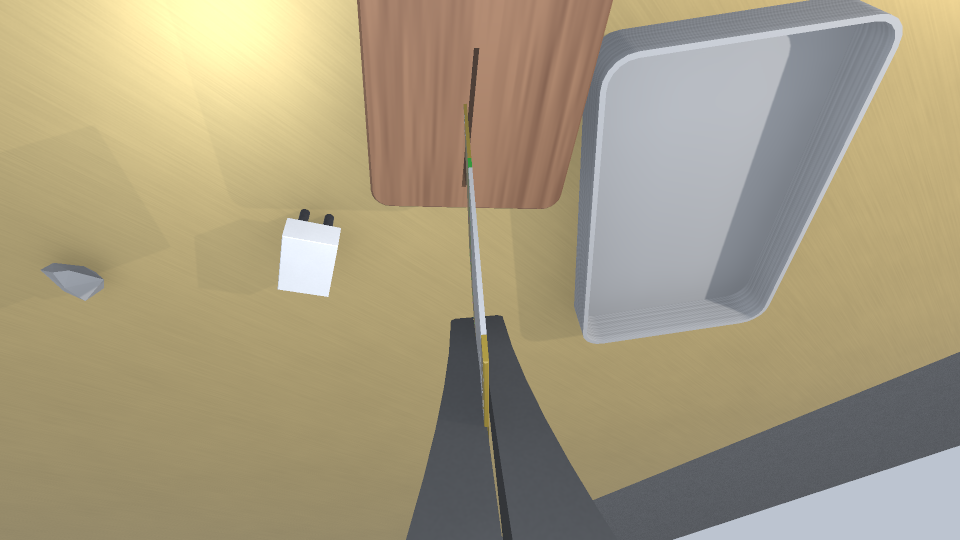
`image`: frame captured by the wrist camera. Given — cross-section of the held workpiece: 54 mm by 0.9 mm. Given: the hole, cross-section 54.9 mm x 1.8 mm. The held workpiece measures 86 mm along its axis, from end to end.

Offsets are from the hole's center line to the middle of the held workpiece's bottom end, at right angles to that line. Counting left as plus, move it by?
-3.6 mm
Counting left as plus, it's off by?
3.6 mm
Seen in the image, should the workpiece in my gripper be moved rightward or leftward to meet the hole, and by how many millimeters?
Rightward, 3.6 mm
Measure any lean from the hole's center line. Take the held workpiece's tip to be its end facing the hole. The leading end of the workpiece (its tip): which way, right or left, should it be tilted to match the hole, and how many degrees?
Left, 2.2°
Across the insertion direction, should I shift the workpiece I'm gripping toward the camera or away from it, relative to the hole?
I should shift it toward the camera.
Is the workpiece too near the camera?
No
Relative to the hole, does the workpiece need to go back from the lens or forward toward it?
Forward toward the lens, 1.3 mm.
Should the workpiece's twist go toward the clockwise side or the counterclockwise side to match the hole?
clockwise
